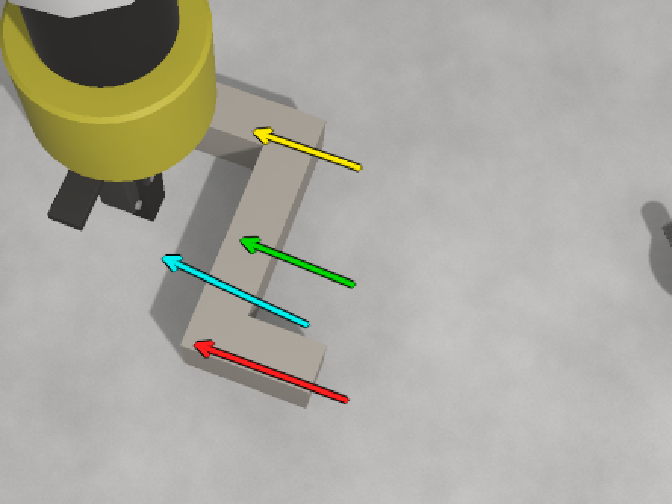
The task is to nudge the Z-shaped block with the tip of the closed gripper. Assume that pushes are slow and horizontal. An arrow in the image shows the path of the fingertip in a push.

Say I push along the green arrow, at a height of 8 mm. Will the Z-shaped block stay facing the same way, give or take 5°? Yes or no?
Yes
